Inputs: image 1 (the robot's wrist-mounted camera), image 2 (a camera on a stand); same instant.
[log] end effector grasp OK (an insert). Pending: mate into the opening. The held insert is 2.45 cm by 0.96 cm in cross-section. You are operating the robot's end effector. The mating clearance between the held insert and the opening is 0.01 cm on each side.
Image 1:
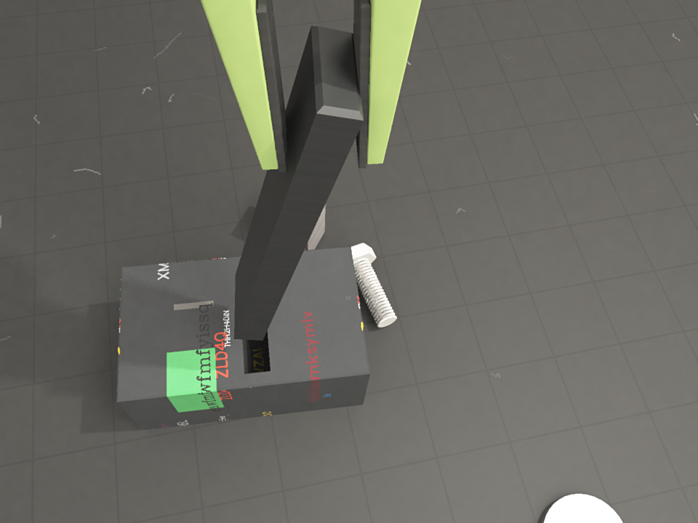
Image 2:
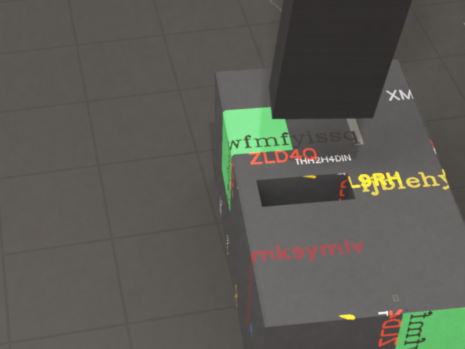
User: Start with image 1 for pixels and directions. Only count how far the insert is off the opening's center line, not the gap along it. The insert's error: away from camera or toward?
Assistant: Away from the camera.

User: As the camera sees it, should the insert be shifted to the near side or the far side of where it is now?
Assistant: the near side

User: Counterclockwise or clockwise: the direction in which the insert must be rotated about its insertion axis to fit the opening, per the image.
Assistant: counterclockwise

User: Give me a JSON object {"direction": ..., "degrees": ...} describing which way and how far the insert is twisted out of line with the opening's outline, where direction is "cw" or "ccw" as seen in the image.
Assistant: {"direction": "cw", "degrees": 4}

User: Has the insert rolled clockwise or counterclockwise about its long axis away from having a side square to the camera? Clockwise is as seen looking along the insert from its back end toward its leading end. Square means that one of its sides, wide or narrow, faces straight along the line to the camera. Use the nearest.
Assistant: Counterclockwise

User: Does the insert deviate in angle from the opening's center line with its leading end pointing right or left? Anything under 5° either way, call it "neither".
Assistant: Left
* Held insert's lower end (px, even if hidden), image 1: (248,308)
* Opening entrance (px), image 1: (255,341)
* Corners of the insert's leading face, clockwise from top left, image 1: (238,279), (258,281), (258,338), (237,337)
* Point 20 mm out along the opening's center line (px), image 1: (250,322)
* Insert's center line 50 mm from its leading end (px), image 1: (276,232)
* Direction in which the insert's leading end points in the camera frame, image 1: [-0.29, 0.49, 0.82]
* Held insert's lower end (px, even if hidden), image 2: (319,105)
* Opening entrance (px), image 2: (305,189)
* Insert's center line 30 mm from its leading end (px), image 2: (339,25)
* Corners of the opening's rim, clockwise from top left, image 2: (256,180), (347,172), (355,199), (262,206)
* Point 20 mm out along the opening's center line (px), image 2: (311,133)
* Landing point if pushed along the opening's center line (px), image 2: (310,188)
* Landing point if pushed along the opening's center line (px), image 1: (255,338)

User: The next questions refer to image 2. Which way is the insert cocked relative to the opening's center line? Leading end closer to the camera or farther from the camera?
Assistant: Farther
